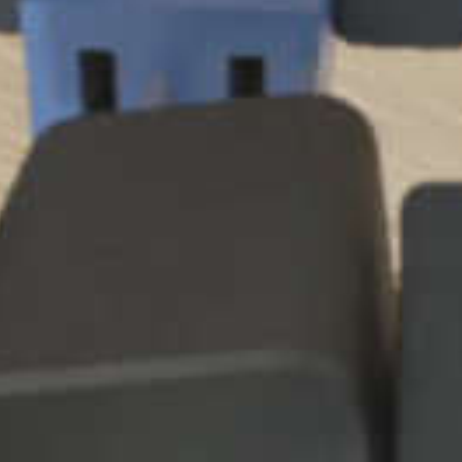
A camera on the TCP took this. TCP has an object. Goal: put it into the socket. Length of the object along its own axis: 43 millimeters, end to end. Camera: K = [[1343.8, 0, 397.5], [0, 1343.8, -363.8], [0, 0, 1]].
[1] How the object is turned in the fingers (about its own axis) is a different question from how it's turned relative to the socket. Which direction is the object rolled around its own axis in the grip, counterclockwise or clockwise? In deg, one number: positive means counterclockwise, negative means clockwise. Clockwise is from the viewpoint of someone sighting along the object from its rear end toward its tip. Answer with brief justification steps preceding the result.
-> Across its tip, its midline runs from (155,109) to (323,92)
Square in the fingers, that would run from (154,99) to (323,102)
So it's rolled about 7° counterclockwise
Answer: +7
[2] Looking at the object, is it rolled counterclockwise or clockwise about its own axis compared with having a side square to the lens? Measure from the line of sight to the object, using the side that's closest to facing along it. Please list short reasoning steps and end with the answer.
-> Across its tip, its midline runs from (155,109) to (323,92)
Square to the camera, that would run from (156,85) to (322,116)
So it's rolled about 18° counterclockwise
Answer: counterclockwise
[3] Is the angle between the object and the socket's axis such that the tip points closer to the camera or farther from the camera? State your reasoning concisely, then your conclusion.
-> Tip at (239,100)
30 mm back along its center line: (187,359)
If it were straight, that would be at (170,411)
The difference has a component of 50.4 px closer to the camera
At about 12.11 px/mm, that's 50.4 / 12.11 = 4.2 mm
Its rear end leans asin(4.2 / 30) = 8° that way, so its tip points farther from the camera
Answer: farther
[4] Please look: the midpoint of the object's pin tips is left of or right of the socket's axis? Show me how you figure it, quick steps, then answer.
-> Tip at (239,100), socket at (173,92)
Gap along the axis ≈ 0.8 mm
Pushed straight in, it lands at (240,94)
Its miss has a component of 66.1 px right
Scale that way ≈ 11.82 px/mm
Offset = 66.1 / 11.82 = 5.6 mm
Answer: right
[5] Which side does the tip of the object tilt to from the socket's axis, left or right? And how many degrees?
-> 0 deg
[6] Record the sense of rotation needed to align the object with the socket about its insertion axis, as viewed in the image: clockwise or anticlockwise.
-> clockwise
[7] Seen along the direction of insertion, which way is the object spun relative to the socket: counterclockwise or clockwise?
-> It's spun counterclockwise.
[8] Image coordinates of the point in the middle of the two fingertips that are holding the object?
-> (197,307)
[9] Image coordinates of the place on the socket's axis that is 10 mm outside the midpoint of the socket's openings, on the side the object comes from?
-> (148,175)
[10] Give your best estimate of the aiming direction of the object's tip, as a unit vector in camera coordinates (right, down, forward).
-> [-0.01, -0.20, 0.98]
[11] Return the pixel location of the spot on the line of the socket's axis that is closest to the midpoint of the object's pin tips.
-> (171,98)
